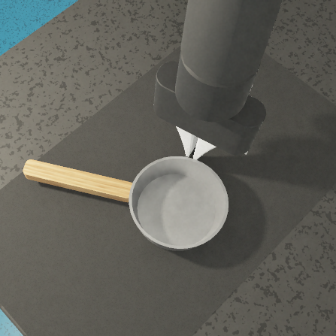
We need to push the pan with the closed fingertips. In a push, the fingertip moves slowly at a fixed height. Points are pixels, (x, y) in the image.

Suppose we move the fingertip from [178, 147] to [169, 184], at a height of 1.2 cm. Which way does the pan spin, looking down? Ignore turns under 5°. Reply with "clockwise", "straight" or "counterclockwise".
straight
